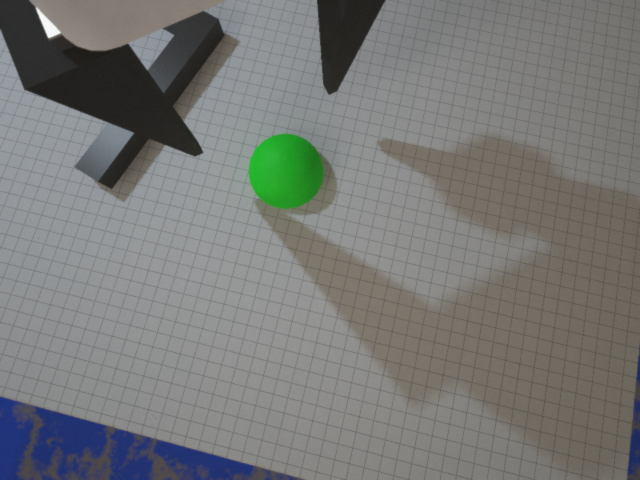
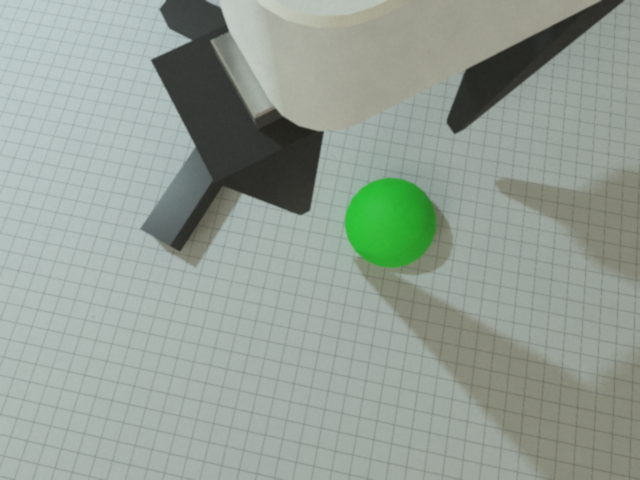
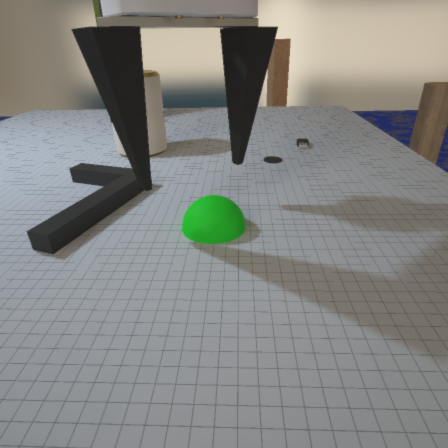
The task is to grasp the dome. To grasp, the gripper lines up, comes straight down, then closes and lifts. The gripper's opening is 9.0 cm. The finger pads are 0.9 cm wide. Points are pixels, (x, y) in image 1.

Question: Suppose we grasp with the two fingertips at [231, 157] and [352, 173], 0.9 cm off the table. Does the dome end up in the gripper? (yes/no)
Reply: yes
